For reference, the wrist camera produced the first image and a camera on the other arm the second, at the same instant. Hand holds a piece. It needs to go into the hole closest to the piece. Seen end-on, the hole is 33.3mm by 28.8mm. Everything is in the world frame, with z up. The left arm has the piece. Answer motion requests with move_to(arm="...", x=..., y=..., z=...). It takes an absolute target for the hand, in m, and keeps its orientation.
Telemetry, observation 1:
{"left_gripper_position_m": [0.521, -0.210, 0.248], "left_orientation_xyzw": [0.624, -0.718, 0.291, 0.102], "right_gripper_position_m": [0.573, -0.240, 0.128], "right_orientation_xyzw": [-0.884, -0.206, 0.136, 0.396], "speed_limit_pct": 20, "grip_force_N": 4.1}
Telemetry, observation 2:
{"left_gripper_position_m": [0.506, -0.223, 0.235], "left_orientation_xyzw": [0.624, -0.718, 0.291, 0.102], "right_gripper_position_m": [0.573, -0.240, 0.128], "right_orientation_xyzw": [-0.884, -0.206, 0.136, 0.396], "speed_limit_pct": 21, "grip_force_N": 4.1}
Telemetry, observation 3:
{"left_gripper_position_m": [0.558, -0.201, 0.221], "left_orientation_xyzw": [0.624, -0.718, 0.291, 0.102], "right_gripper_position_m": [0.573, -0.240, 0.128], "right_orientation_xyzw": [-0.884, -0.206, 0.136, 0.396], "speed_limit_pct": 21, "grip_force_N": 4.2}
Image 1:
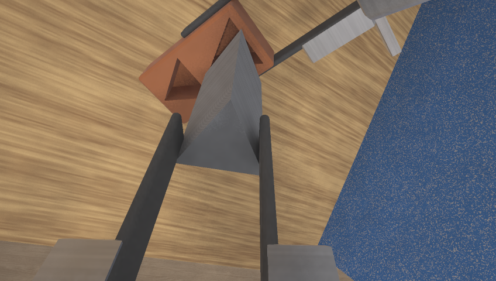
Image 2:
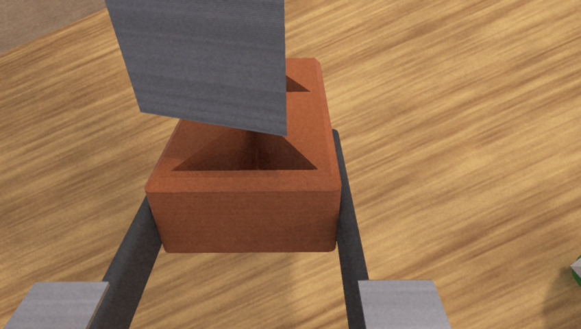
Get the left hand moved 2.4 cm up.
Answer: move_to(arm="left", x=0.558, y=-0.201, z=0.245)
